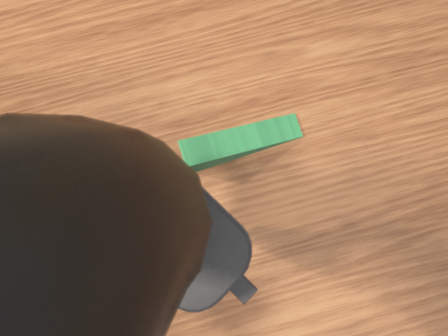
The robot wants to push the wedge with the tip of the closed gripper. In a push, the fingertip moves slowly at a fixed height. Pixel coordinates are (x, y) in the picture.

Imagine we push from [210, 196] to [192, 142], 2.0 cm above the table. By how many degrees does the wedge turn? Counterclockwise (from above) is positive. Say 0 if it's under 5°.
-32
